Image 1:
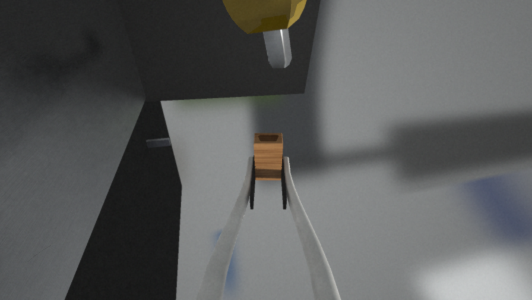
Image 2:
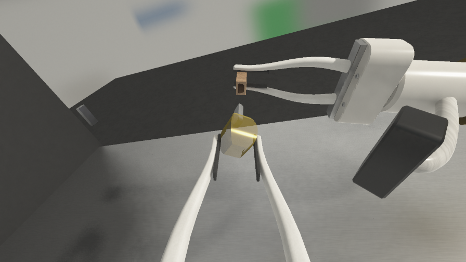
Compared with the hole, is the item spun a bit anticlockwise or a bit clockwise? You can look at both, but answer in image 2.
clockwise
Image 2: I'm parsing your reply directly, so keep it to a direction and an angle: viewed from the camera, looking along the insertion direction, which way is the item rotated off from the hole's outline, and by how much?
clockwise 24°
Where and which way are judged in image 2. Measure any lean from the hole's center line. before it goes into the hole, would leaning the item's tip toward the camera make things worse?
yes
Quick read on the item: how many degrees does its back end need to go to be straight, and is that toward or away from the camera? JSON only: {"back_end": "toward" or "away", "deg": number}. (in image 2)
{"back_end": "toward", "deg": 12}
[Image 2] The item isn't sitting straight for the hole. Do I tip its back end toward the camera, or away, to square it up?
Toward
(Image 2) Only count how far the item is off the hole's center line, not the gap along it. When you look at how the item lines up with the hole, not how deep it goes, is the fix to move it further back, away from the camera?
Yes
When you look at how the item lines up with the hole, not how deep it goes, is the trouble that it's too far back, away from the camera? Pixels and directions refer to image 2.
No
